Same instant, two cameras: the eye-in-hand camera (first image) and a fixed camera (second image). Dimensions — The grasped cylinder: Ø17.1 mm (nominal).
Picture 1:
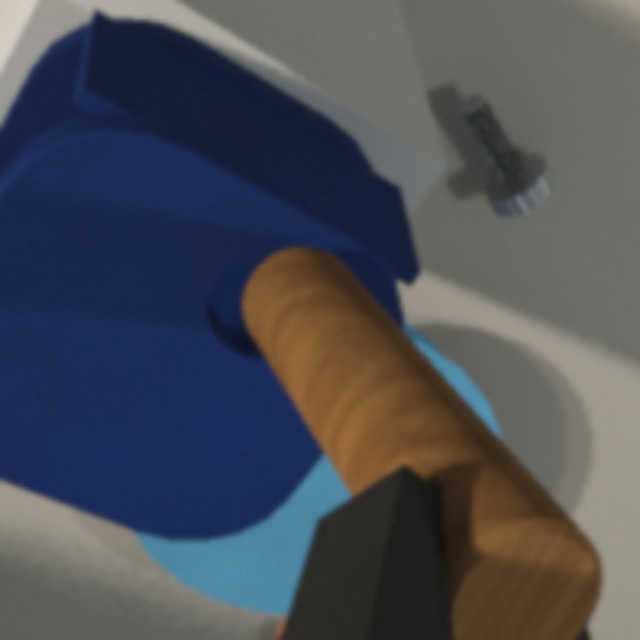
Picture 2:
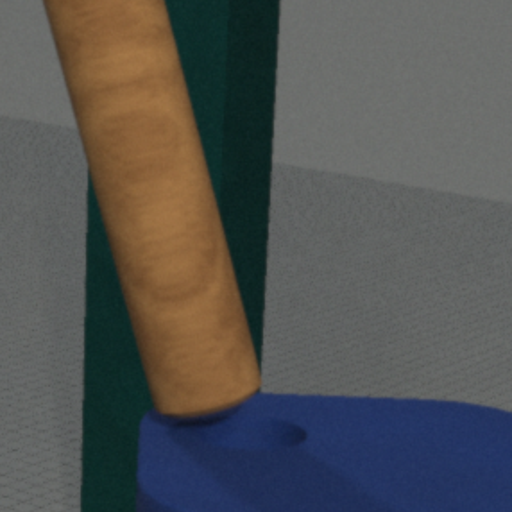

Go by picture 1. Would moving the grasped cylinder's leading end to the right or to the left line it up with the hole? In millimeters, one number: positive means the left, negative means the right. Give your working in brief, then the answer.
Tip at [298, 300], hole at [267, 311]
Gap along the axis ≈ 4.4 mm
Pushed straight in, it lands at [297, 284]
Its miss has a component of 31.7 px to the right
Scale that way ≈ 6.69 px/mm
Offset = 31.7 / 6.69 = 4.7 mm
Final answer: 4.7

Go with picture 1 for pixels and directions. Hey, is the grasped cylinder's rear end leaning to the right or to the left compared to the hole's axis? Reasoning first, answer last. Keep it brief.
Tip at [298, 300]
50 mm back along its center line: [405, 442]
If it were straight, that would be at [321, 528]
The difference has a component of 88.1 px to the right
At about 8.51 px/mm, that's 88.1 / 8.51 = 10.4 mm
Its rear end leans asin(10.4 / 50) = 12° that way, so its tip points to the left
Final answer: right

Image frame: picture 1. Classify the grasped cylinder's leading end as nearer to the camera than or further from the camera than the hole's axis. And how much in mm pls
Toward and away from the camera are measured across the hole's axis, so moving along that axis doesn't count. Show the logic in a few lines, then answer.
Picture 1: tip at [298, 300], hole at [267, 311]
Picture 2: tip at [210, 401], hole at [249, 432]
Let g be the gap along the axis, d the offset away from picture 1's camera, and s the offset to the right in picture 1
s ≈ 4.7 mm
In picture 1 it looks -1.4 mm out along the axis: 0.54 g + 0.84 d - 0.02 s = -1.4
In picture 2 it looks 4.5 mm out along the axis: 0.95 g + 0.18 d + 0.24 s = 4.5
Solving: g = 4.4 mm, d = -4.4 mm
Final answer: nearer, 4.4 mm

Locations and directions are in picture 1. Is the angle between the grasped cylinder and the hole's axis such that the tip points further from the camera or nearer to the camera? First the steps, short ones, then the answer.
Tip at [298, 300]
50 mm back along its center line: [405, 442]
If it were straight, that would be at [321, 528]
The difference has a component of 66.8 px nearer to the camera
At about 6.44 px/mm, that's 66.8 / 6.44 = 10.4 mm
Its rear end leans asin(10.4 / 50) = 12° that way, so its tip points further from the camera
Final answer: further
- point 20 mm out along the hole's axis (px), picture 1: [272, 389]
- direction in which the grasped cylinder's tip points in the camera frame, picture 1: [-0.38, -0.44, 0.81]
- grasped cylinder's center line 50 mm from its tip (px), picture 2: [125, 83]
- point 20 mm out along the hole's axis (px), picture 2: [256, 307]
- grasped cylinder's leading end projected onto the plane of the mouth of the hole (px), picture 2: [209, 428]
